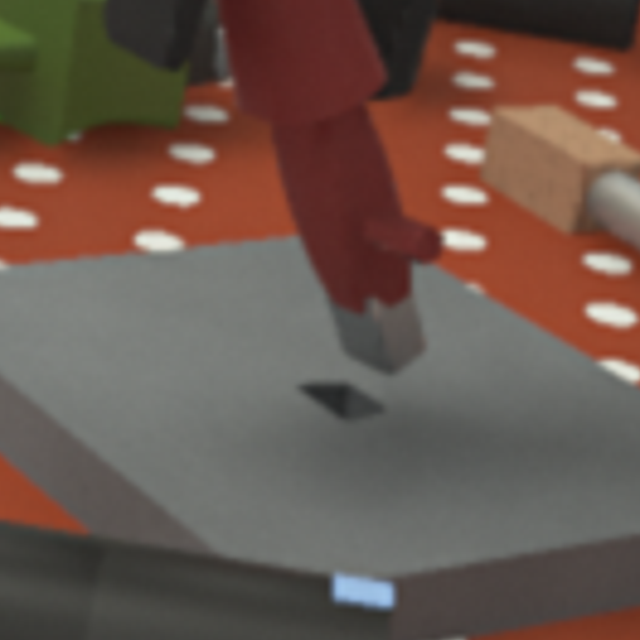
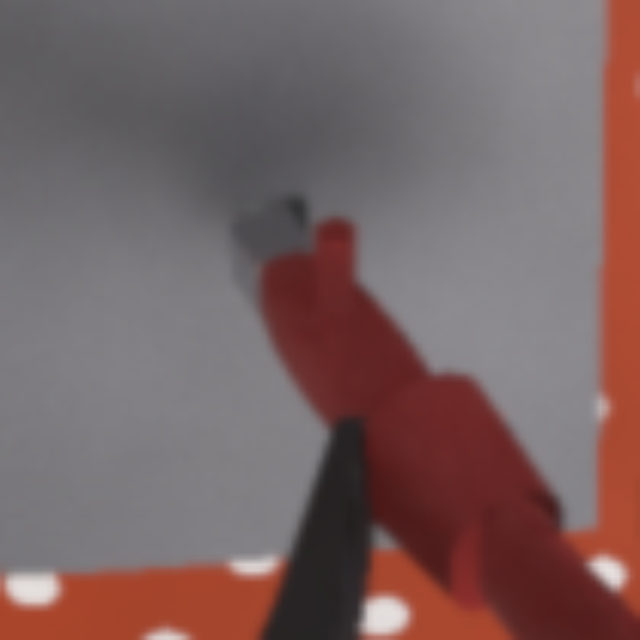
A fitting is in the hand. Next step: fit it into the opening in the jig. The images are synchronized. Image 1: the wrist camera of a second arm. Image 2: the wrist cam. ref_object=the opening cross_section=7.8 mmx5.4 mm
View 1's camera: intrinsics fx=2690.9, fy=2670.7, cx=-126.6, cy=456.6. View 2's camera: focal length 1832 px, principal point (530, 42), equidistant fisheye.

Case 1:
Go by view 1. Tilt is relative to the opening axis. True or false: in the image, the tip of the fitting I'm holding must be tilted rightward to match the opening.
False
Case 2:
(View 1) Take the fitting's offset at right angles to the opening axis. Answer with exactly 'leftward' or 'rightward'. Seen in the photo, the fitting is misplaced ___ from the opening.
rightward
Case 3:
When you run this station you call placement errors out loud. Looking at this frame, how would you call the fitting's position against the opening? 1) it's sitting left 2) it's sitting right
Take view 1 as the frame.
2
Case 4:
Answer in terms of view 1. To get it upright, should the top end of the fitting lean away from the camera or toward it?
away
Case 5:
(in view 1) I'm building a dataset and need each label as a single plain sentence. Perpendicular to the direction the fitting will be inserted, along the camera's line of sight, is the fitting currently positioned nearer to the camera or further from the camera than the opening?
It is positioned nearer to the camera.
